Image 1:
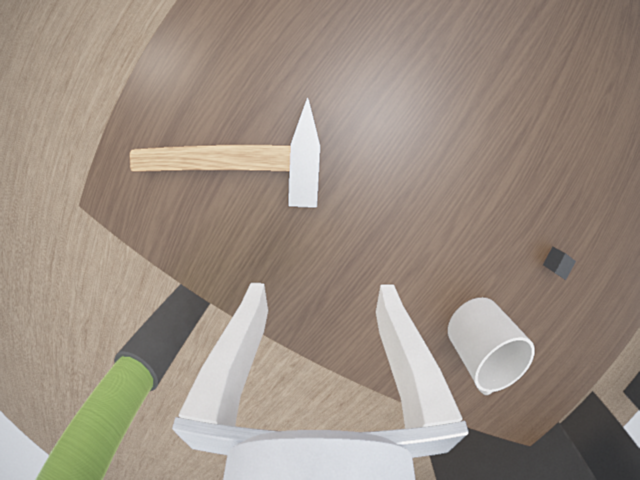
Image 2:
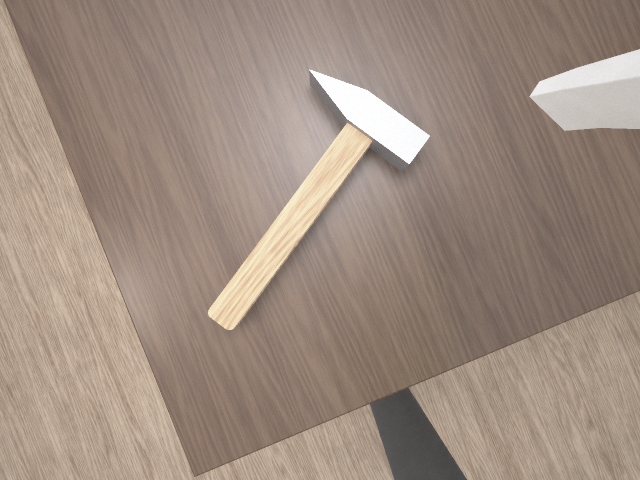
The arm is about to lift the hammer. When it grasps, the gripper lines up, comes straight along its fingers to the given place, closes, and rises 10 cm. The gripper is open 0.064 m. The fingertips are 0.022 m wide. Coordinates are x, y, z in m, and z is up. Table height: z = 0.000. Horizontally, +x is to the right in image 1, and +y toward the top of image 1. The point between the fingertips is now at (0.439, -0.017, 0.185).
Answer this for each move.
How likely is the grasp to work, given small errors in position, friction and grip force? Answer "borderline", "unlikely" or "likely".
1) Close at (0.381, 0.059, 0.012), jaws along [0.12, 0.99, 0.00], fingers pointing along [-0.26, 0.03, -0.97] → likely
